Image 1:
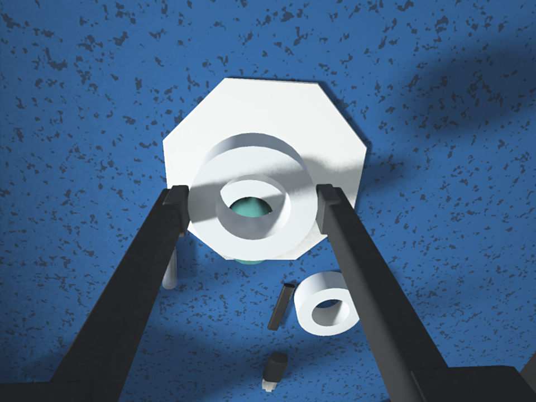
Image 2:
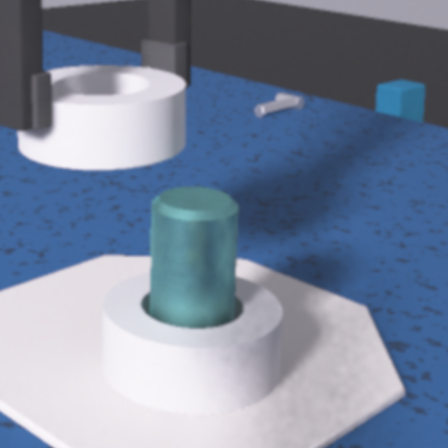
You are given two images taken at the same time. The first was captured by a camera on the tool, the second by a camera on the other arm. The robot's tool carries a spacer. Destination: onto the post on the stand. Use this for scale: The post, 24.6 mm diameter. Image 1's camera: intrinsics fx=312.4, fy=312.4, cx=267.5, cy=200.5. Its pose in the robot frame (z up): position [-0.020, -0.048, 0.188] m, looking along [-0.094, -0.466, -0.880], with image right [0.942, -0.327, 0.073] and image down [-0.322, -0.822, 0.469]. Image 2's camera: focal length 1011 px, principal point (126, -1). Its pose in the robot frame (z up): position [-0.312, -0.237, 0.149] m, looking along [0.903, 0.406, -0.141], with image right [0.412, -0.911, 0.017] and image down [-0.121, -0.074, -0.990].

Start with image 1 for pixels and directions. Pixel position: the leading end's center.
(253, 188)

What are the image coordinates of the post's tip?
(251, 248)

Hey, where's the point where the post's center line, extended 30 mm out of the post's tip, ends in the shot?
(252, 289)

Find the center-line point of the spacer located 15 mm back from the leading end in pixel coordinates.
(253, 204)

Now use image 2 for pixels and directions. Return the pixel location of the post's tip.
(195, 198)

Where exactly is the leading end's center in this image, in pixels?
(102, 143)

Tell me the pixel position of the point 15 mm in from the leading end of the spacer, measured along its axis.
(101, 96)

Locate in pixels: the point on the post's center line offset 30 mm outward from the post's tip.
(198, 95)

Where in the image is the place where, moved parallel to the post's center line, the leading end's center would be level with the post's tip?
(101, 166)

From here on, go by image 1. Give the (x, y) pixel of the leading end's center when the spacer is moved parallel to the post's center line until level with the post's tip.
(252, 181)

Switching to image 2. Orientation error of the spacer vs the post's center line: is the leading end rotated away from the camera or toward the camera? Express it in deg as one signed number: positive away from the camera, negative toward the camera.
+1

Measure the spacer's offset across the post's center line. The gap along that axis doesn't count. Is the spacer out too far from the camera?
Yes

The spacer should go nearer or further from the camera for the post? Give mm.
Nearer, 27 mm.

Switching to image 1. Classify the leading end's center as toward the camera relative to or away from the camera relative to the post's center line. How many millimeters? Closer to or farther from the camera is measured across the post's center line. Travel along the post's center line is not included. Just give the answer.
toward, 39 mm

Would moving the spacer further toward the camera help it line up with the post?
No
